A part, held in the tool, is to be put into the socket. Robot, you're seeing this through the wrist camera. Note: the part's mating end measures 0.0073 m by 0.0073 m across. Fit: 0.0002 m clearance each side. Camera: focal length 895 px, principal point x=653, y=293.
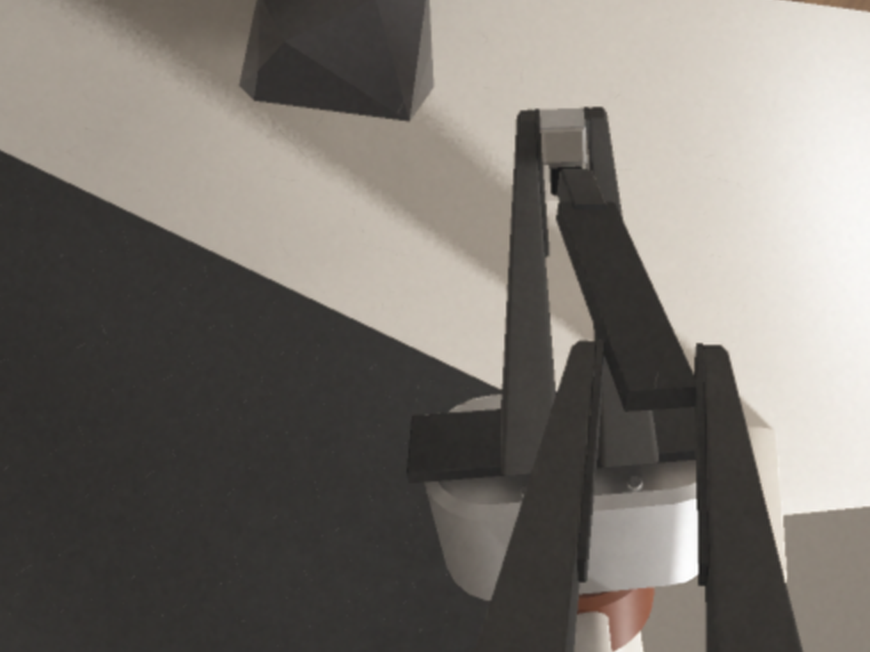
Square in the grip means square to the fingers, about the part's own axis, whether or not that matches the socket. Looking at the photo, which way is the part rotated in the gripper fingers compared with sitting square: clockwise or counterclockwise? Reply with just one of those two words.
clockwise

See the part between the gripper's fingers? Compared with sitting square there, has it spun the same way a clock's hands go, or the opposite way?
It has spun the same way as a clock's hands, by 10°.

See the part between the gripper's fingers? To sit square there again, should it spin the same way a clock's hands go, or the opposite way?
It should spin the opposite way to a clock's hands, by 10°.

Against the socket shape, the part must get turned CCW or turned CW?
CCW

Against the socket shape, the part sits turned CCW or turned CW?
CW

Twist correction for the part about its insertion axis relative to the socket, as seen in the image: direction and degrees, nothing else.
counterclockwise 10°

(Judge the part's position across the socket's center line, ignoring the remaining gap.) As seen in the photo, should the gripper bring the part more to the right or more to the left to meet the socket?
It should bring it more to the left.

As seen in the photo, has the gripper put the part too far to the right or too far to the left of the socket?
It has put it too far to the right.

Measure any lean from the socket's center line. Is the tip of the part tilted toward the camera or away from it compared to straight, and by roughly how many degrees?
Away from the camera, 2°

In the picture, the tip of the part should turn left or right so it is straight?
right

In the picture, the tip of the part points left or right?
left

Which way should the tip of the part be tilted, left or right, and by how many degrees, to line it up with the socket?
Right, 9 degrees

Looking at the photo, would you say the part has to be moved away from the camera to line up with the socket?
Yes

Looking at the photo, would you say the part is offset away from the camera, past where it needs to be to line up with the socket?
No

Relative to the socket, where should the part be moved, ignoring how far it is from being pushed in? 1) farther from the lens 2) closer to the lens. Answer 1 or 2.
1
